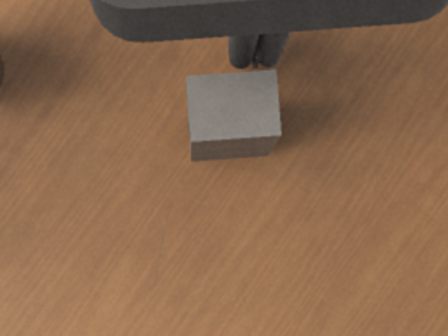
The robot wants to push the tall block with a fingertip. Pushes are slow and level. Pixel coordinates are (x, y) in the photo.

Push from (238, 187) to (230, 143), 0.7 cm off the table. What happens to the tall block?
It slides along with almost no turn.
